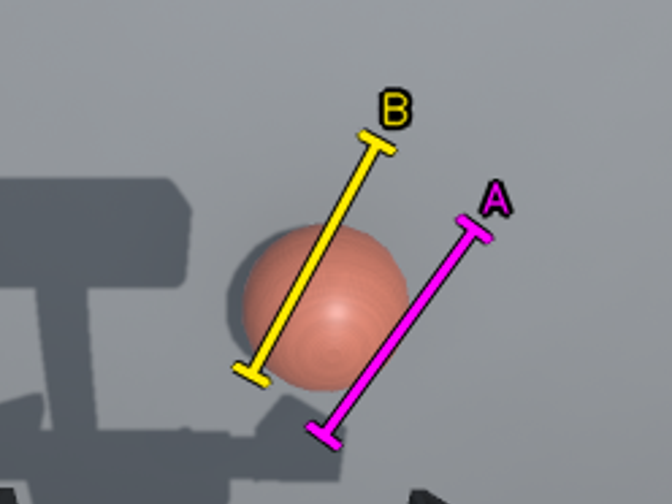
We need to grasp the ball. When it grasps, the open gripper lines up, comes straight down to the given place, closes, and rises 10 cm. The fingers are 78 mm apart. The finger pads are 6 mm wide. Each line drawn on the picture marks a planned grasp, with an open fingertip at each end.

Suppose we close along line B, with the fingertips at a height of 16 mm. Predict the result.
It's held firmly, and lifts cleanly.
